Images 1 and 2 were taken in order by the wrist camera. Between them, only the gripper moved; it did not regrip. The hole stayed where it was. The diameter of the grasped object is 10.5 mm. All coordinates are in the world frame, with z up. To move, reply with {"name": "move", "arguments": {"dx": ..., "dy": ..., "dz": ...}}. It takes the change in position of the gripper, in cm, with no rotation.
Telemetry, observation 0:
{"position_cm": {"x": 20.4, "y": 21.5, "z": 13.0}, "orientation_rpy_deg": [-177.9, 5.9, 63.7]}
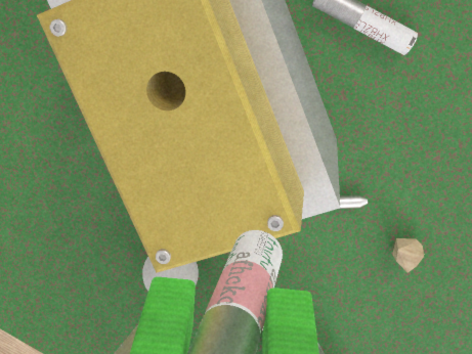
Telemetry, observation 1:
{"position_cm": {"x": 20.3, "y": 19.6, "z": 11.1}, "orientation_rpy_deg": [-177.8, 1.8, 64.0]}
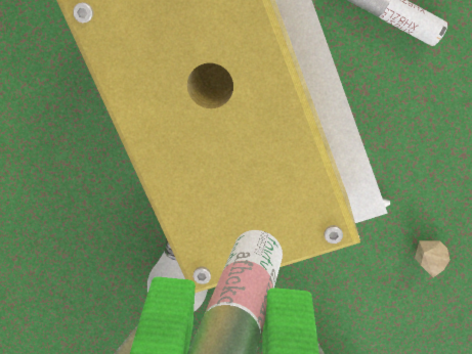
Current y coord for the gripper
19.6
